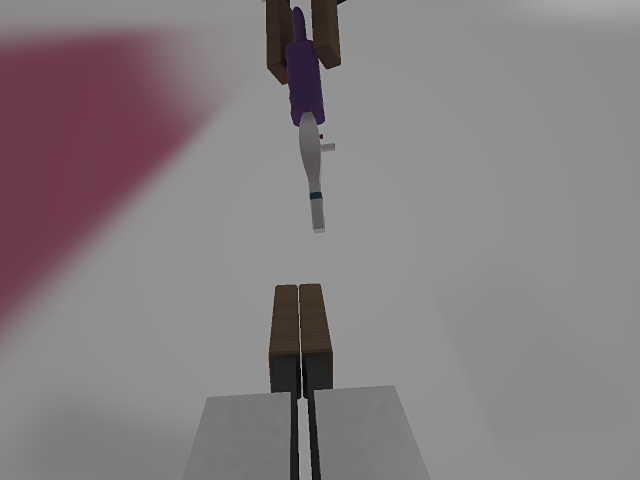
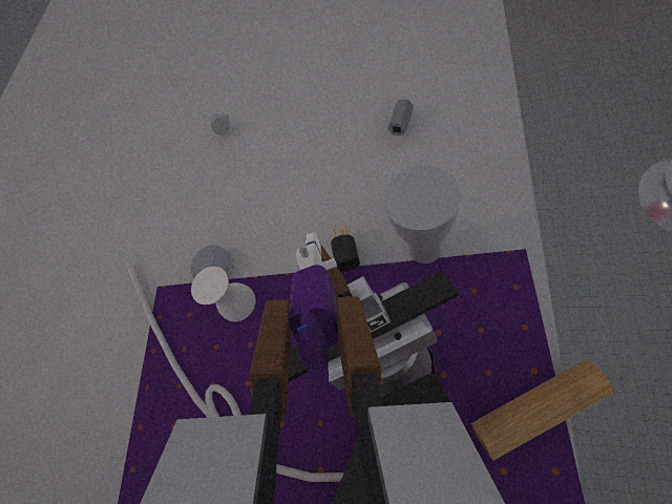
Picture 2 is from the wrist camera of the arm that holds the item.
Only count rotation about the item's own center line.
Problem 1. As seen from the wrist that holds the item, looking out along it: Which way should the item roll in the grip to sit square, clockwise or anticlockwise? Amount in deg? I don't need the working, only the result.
Clockwise, 20 degrees
